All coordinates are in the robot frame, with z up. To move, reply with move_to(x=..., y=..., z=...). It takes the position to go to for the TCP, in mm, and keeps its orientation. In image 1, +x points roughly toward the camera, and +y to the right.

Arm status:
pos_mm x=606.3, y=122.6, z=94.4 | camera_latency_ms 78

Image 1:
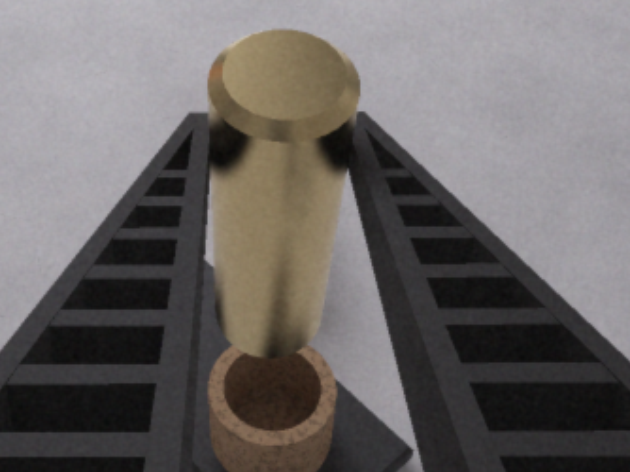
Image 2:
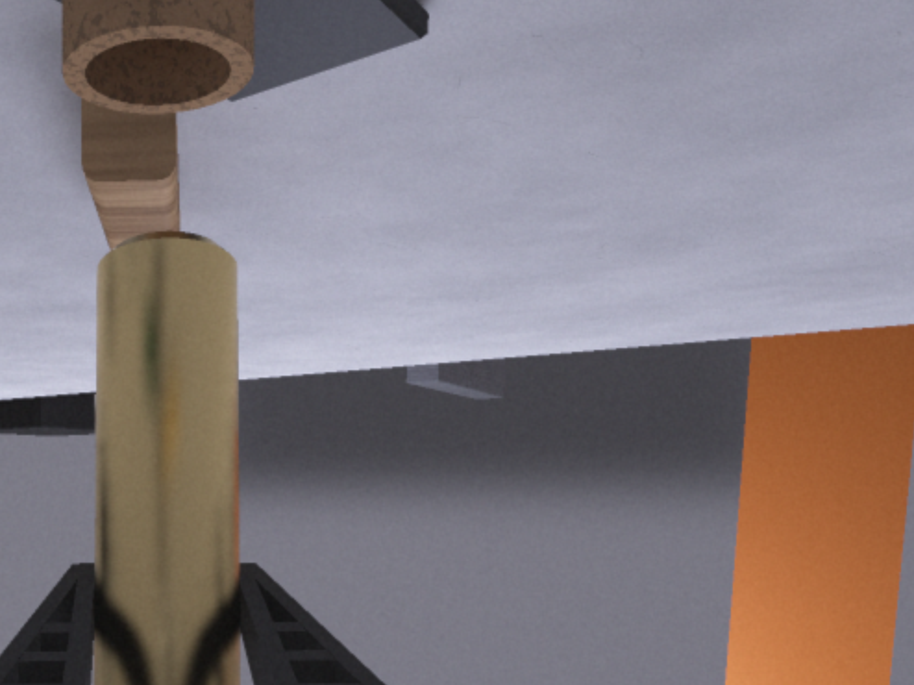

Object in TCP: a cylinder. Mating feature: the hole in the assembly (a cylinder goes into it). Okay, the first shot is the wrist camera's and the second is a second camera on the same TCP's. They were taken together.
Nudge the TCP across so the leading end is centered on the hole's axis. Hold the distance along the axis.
move_to(x=605.4, y=123.9, z=94.4)
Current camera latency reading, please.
78 ms
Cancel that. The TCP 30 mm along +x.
move_to(x=636.3, y=122.6, z=94.4)
